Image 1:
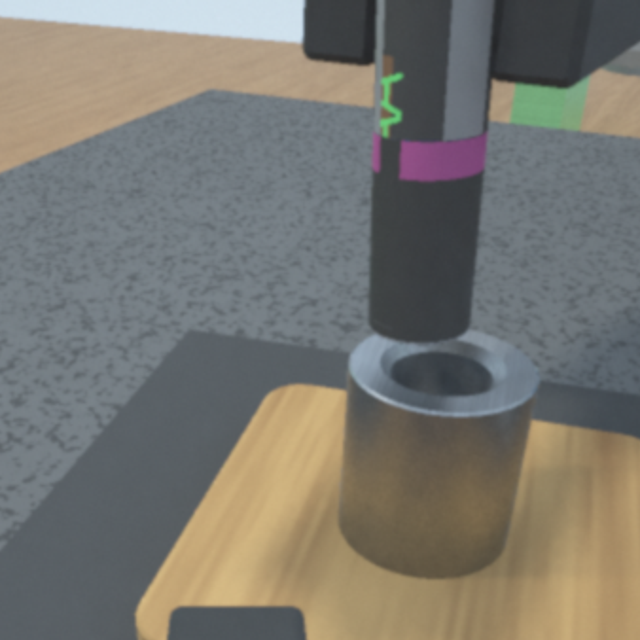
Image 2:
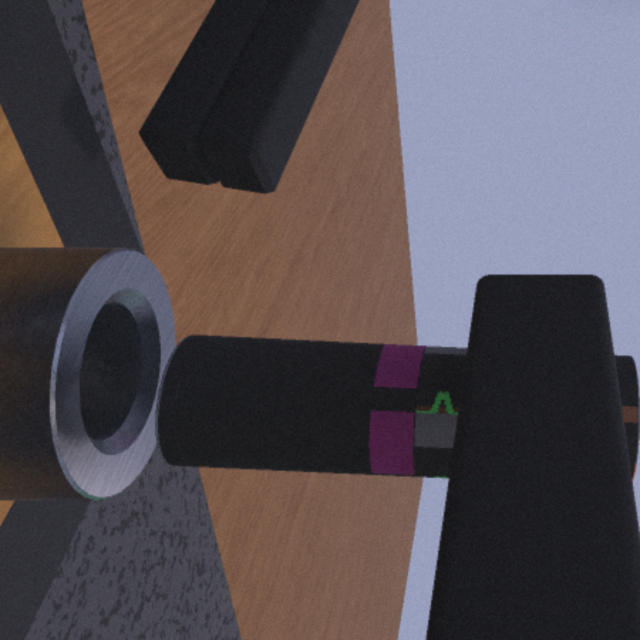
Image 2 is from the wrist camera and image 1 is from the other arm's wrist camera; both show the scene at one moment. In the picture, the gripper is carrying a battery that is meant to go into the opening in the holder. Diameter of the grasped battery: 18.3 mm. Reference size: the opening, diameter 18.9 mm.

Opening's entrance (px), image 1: (442, 365)
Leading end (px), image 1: (418, 325)
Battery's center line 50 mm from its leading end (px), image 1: (436, 24)
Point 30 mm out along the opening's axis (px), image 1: (464, 205)
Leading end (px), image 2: (181, 398)
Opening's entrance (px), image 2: (123, 370)
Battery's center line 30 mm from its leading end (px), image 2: (390, 408)
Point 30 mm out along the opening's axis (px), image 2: (337, 369)
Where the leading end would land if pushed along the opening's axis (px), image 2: (132, 398)
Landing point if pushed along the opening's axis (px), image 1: (414, 359)
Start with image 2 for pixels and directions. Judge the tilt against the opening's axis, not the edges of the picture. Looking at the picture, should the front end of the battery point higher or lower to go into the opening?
lower
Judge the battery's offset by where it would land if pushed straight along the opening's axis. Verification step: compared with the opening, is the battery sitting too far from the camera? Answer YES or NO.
YES
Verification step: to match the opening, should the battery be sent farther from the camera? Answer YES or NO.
NO
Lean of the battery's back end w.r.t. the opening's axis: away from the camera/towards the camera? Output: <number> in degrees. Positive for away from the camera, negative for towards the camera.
1.6
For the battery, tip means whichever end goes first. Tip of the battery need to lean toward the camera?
No
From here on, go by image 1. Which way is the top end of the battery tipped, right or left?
It's tipped left.
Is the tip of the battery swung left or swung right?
It's swung right.
